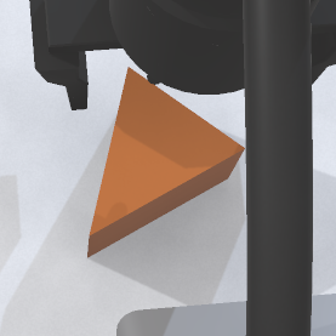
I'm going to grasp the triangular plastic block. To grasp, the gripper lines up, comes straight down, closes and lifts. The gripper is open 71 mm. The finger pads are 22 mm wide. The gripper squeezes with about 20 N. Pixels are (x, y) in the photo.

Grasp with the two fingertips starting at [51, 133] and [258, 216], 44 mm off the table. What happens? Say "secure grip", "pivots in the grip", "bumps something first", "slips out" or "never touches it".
never touches it
